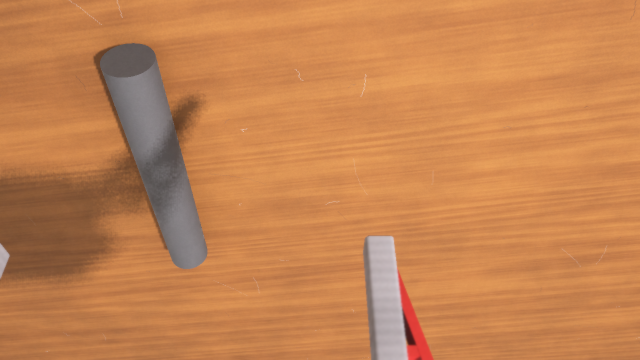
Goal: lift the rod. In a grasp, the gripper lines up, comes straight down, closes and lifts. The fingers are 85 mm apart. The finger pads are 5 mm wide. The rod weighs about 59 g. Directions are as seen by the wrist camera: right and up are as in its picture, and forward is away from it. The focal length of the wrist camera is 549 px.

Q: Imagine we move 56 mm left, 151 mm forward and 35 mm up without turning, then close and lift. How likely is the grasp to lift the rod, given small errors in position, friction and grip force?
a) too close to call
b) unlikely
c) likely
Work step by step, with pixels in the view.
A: Open fingertips: [63, 143] and [230, 142]
Their height above the table: 6 mm
Way in: clear.
The fingers overlap it by 17 mm from their tips.
Width at the pads: 22 mm
Once gripped, the pads press on it head-on.
Weight: about 59 g
Center of mass: [164, 176], 21 mm horizontally from the middle of where it's gripped
The pads can hold that.
Answer: c

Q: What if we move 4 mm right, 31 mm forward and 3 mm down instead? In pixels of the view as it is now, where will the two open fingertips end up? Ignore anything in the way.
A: [79, 244] and [368, 242]

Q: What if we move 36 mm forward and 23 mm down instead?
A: [74, 307] and [355, 305]
